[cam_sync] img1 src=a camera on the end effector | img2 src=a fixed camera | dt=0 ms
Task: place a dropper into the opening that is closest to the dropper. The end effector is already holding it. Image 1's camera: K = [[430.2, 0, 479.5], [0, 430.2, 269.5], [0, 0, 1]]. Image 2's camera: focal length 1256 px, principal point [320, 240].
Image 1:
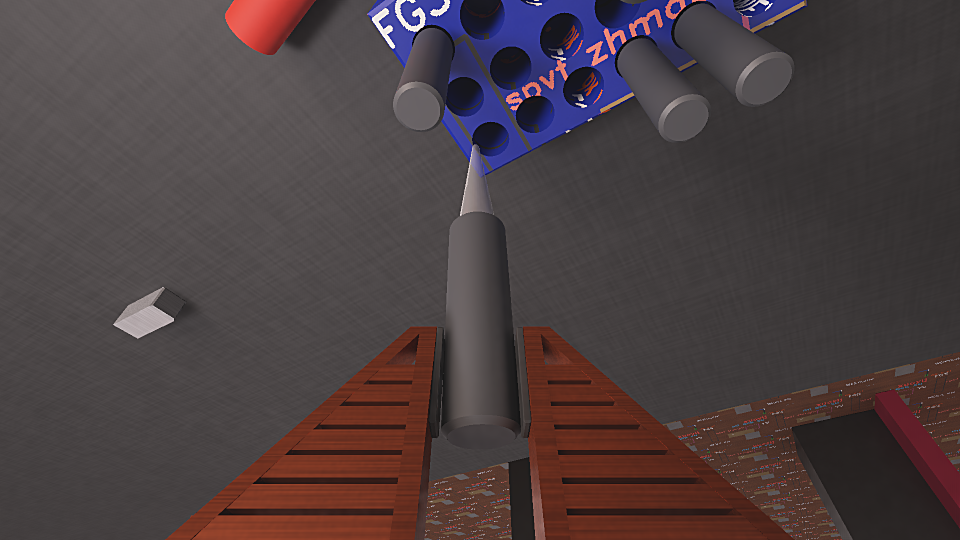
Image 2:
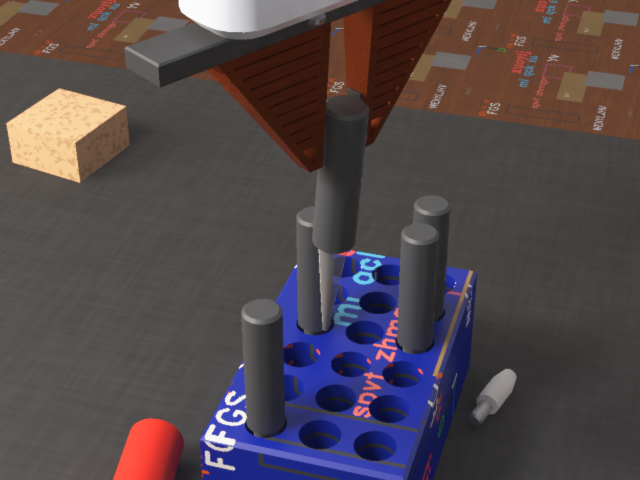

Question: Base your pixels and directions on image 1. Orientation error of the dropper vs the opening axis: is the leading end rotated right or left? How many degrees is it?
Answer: 1° left
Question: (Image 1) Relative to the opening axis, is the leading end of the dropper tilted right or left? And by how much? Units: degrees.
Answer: 1° left
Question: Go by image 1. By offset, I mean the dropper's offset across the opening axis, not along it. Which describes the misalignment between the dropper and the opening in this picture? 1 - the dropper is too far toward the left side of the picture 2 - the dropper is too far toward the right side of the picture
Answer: 2
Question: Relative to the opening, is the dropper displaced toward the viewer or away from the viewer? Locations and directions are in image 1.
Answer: Toward the viewer
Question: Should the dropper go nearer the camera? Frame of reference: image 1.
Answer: No
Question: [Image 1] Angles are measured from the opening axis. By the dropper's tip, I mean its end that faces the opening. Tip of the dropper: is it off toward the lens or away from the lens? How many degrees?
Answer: Toward the lens, 5°
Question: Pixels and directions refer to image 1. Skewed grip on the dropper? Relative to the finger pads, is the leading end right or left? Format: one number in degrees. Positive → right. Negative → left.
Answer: -1
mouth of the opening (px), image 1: [464, 97]
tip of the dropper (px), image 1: [475, 147]
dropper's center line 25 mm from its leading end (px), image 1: [476, 205]
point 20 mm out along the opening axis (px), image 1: [462, 122]
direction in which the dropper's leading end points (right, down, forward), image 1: [-0.02, -0.75, 0.66]
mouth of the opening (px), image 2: [319, 434]
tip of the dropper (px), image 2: [325, 328]
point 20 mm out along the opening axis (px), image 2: [319, 387]
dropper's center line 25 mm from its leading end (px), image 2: [331, 265]
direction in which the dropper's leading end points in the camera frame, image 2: [-0.07, 0.79, 0.60]
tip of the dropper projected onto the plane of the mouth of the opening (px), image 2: [325, 425]
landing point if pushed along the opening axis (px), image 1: [476, 91]
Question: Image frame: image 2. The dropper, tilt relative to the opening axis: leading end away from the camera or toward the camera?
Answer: away
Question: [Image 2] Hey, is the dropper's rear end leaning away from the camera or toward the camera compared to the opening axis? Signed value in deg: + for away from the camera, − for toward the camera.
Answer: -3
